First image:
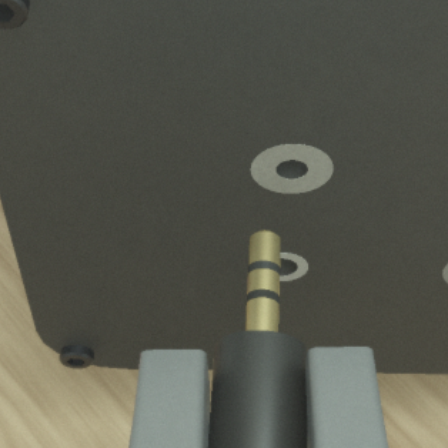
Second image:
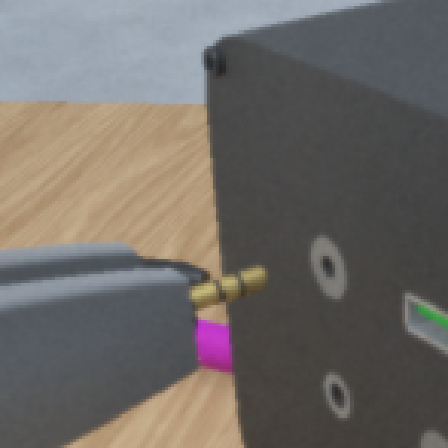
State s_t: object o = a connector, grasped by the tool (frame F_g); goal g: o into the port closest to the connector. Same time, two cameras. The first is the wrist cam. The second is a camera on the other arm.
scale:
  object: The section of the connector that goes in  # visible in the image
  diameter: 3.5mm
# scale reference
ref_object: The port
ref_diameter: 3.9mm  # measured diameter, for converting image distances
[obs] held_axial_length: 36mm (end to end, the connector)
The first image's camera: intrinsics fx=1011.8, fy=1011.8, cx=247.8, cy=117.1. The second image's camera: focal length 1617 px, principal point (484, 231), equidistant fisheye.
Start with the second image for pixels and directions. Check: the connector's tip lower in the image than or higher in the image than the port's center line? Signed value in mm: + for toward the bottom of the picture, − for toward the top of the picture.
-2
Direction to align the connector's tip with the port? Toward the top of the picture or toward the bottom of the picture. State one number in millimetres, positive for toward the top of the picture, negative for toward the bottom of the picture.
-2
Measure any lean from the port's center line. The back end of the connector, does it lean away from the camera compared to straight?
Yes
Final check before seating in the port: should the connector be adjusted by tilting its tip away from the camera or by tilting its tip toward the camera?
It should be adjusted by tilting its tip 3° away from the camera.
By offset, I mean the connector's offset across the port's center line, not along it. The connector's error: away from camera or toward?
Away from the camera.
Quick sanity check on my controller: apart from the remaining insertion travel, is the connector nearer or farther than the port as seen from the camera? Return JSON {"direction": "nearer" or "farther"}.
{"direction": "farther"}
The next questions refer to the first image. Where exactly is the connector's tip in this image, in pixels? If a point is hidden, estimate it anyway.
(265, 235)
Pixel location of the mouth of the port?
(291, 169)
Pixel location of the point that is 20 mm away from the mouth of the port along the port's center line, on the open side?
(296, 320)
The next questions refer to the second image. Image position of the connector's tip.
(264, 276)
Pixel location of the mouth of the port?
(328, 267)
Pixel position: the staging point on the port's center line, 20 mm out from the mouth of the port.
(215, 303)
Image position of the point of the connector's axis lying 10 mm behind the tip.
(206, 295)
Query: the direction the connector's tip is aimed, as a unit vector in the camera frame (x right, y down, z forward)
[0.81, -0.27, 0.52]
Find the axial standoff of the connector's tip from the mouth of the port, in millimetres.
10 mm
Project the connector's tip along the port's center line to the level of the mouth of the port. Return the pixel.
(317, 259)
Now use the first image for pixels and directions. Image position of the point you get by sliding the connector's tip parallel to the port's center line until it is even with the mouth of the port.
(264, 167)
